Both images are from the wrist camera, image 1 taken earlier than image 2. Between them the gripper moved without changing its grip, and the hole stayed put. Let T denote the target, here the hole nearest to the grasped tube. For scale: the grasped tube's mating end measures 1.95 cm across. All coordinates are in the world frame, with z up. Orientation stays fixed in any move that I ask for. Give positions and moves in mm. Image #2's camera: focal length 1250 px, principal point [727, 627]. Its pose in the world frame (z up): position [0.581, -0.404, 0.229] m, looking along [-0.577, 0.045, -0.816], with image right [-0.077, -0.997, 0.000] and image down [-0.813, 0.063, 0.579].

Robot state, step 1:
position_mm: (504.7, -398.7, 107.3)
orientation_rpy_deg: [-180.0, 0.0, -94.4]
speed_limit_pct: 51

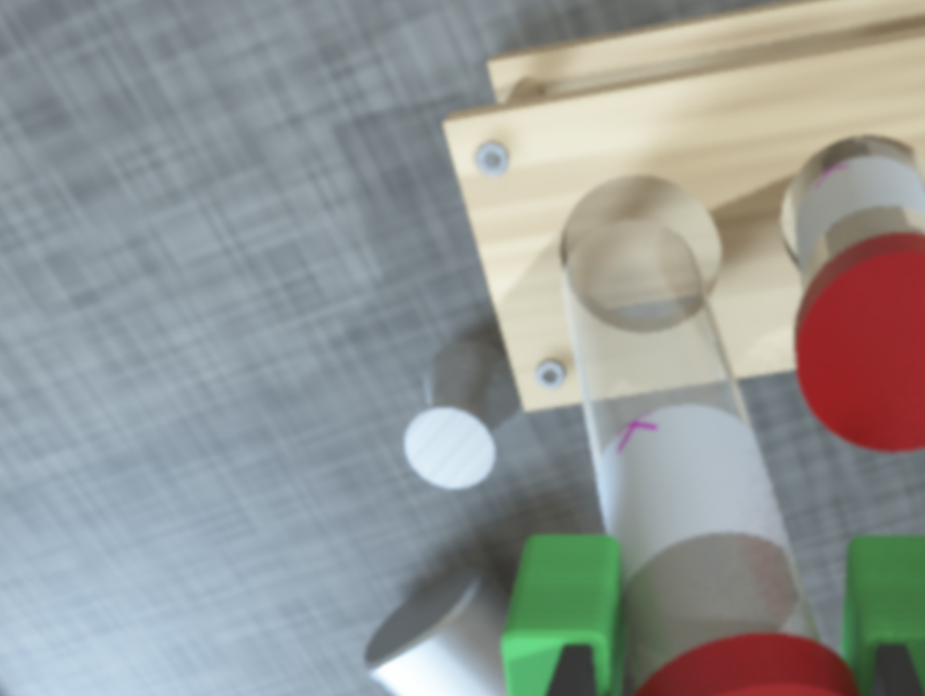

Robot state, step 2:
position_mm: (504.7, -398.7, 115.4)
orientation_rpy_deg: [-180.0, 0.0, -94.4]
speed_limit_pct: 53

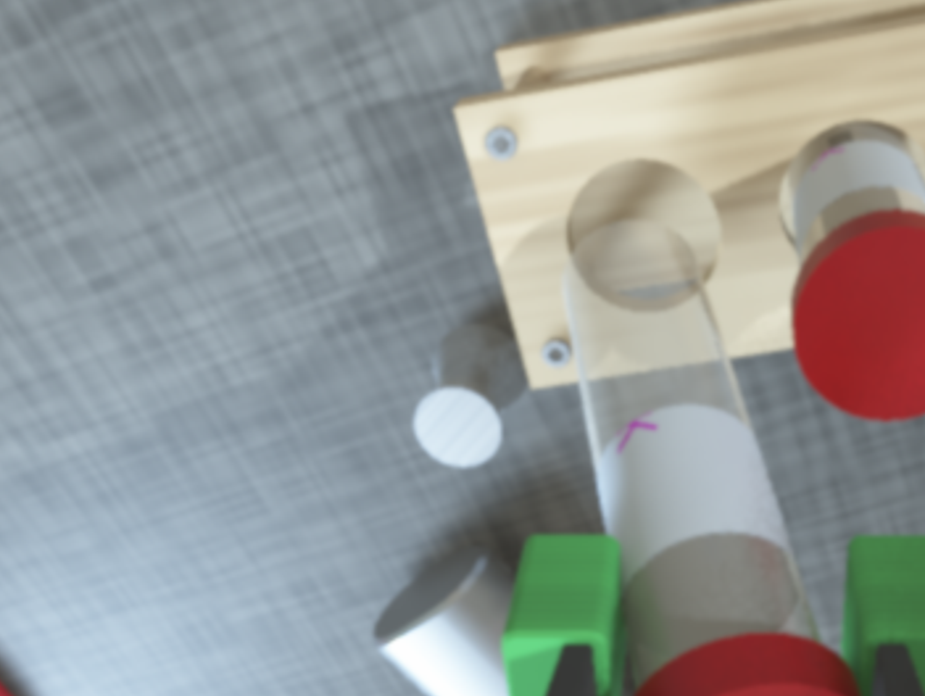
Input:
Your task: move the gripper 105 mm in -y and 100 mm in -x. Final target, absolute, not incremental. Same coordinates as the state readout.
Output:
(404.7, -503.7, 115.4)
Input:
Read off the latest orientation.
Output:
[-180.0, 0.0, -94.4]
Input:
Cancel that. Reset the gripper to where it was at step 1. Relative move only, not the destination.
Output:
(0.0, 0.0, -8.1)
